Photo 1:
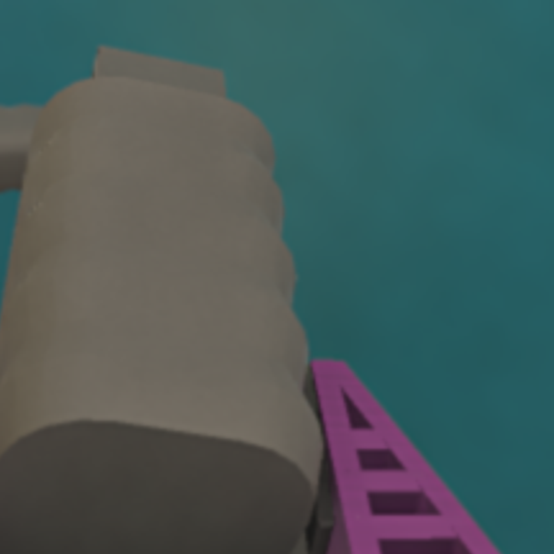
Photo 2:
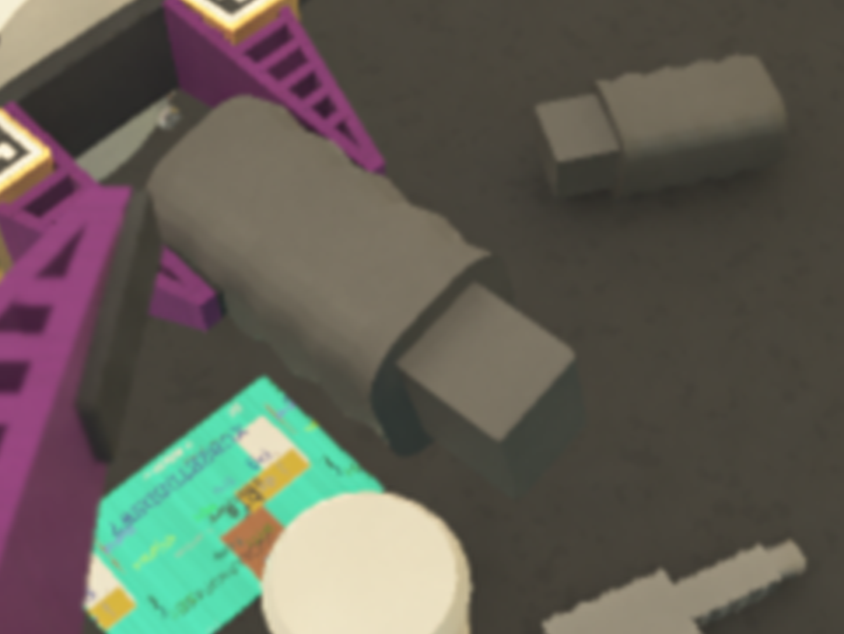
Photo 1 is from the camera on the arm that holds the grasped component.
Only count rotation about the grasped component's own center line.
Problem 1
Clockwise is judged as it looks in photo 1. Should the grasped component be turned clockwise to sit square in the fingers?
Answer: no
